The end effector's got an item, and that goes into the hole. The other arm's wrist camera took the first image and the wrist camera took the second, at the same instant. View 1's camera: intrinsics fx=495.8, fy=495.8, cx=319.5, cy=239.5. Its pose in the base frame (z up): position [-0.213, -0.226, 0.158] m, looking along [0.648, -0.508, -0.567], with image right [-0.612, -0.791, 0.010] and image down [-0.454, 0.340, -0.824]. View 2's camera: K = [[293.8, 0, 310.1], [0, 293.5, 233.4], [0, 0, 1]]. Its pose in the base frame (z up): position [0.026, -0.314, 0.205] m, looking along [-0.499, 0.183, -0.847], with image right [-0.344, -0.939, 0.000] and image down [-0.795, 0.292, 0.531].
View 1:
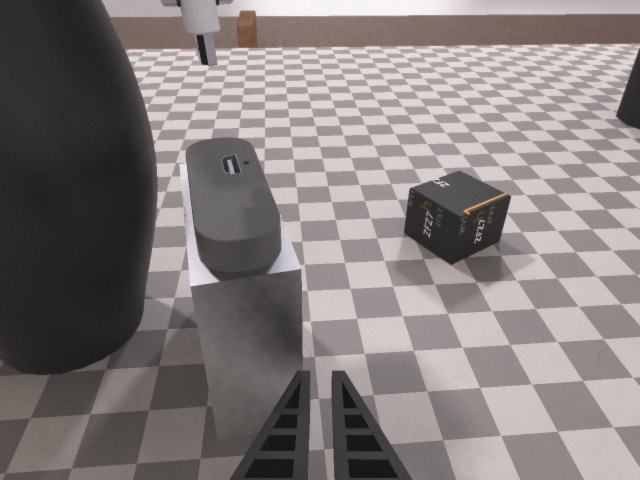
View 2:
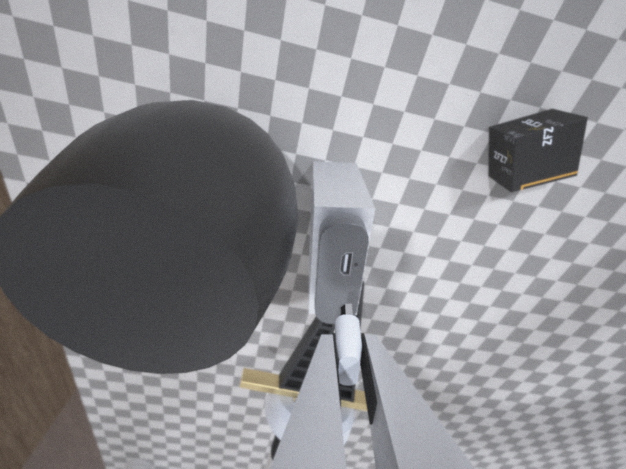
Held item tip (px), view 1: [207, 61]
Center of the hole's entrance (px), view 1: [230, 164]
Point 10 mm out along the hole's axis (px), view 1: [228, 137]
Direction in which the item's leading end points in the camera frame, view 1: [0.06, 0.84, 0.54]
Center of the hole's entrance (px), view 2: [345, 264]
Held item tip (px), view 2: [345, 315]
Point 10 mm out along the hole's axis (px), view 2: [348, 276]
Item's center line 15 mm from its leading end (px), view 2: [347, 344]
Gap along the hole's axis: 35.3 mm
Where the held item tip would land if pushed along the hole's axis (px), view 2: [338, 264]
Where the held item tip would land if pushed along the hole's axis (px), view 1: [219, 166]
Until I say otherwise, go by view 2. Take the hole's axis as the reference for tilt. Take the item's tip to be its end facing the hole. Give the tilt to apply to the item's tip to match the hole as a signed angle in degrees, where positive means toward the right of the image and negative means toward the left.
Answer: -3°
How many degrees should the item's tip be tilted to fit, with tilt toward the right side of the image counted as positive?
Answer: -3°
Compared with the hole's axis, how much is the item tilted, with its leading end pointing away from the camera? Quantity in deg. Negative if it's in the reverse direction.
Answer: 4
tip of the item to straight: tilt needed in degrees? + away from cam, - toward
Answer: -4°
